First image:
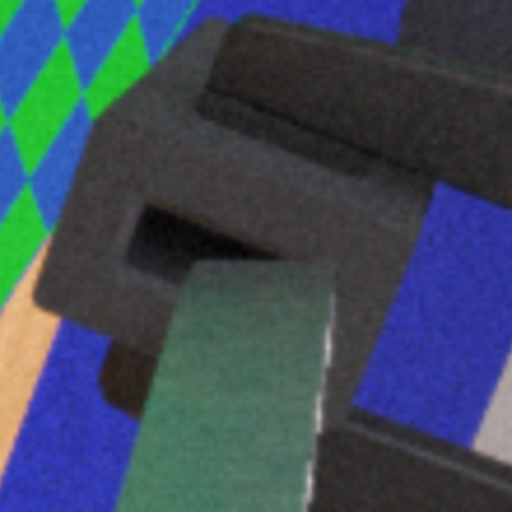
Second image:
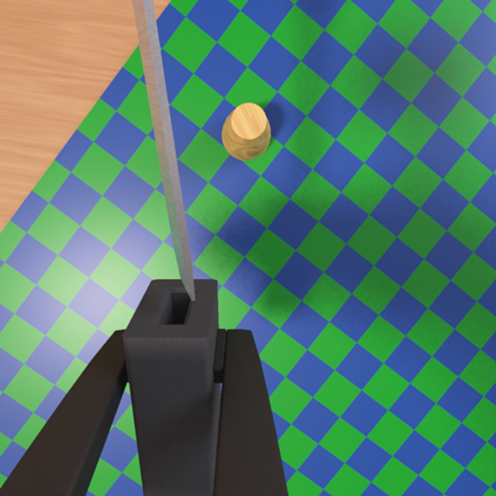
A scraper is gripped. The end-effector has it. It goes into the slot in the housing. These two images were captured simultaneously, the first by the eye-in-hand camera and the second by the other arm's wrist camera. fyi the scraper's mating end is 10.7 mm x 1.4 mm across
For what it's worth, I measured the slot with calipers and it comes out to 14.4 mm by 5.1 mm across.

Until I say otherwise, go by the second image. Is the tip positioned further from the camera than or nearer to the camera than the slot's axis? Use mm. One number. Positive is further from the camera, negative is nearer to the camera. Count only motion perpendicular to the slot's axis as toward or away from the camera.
-3.6
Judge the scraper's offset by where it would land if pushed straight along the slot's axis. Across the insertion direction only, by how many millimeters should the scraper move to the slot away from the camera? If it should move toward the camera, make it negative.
+3.6 mm
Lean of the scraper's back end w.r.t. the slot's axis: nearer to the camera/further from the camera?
nearer
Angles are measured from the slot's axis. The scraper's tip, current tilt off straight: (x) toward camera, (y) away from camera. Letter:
y
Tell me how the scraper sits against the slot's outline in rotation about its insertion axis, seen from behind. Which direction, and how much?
Counterclockwise, 21 degrees
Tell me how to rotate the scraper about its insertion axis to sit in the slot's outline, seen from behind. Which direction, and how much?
Clockwise, 21 degrees
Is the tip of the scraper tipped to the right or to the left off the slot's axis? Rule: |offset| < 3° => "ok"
right
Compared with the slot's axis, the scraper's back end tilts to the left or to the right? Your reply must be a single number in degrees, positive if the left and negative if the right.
5
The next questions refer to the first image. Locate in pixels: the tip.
[265, 265]
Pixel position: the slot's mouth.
[221, 272]
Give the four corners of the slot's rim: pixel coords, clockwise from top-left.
[142, 204], [323, 278], [298, 339], [119, 266]
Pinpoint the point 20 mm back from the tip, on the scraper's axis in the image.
[244, 360]
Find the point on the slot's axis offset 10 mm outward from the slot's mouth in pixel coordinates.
[201, 303]
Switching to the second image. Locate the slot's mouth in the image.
[176, 304]
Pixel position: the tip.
[187, 288]
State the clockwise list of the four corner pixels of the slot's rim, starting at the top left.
[170, 289], [192, 289], [182, 322], [157, 322]
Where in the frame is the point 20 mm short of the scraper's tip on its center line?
[172, 194]
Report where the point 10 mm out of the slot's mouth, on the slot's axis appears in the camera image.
[173, 261]
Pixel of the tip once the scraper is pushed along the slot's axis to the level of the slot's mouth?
[188, 311]
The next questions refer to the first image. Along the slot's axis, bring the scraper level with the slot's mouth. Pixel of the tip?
[274, 250]
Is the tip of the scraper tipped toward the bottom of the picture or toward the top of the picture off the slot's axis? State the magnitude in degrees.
6° up
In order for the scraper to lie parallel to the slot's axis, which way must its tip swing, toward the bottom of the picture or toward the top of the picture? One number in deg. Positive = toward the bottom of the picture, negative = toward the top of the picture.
6
